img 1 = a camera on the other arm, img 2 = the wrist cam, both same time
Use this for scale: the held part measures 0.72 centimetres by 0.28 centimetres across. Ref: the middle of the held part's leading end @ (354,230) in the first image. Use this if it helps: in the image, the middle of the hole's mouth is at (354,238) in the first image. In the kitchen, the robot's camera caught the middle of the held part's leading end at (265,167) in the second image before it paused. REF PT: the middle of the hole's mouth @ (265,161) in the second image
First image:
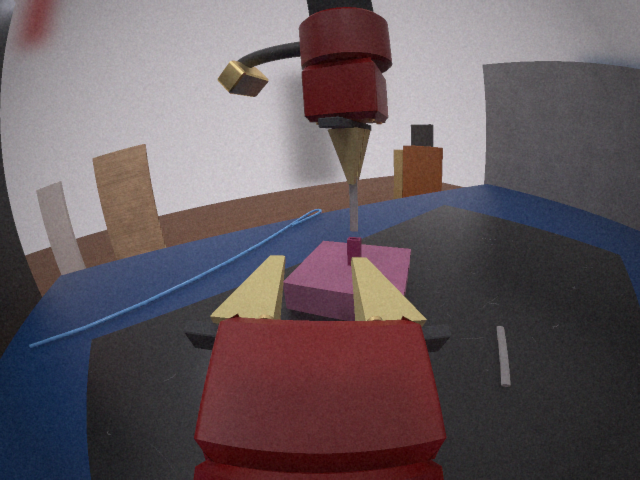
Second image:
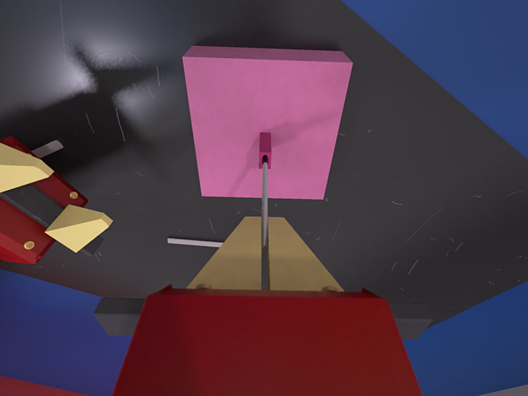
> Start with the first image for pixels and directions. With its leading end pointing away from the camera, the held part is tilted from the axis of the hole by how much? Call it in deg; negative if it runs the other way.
0
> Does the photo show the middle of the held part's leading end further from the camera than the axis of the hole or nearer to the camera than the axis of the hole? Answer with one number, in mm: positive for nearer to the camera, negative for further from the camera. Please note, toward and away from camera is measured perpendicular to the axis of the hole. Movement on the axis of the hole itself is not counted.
0
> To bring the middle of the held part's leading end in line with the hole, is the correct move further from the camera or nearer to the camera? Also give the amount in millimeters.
0 mm
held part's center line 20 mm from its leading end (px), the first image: (353,208)
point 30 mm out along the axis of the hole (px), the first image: (353,205)
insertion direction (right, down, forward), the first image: [0.06, 0.93, 0.37]
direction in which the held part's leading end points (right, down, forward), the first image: [0.06, 0.92, 0.38]
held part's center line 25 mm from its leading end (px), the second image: (264,195)
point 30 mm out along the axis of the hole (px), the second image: (265,193)
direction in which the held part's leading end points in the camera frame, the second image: [0.01, -0.64, 0.77]
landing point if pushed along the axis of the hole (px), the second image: (265,161)
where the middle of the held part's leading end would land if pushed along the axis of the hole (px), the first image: (354,238)
